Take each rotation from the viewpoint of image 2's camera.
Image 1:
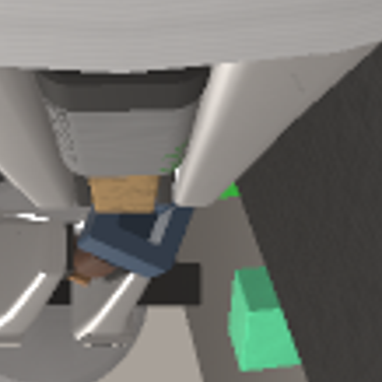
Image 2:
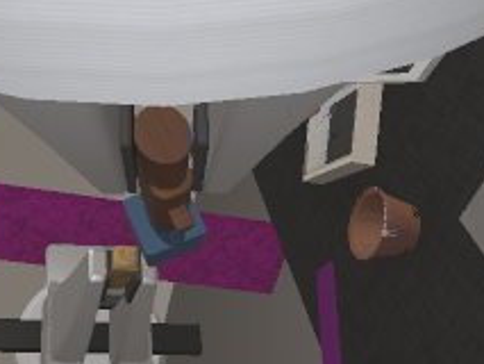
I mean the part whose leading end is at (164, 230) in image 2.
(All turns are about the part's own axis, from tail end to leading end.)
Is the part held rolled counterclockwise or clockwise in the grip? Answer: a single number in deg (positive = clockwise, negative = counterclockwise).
-22.9
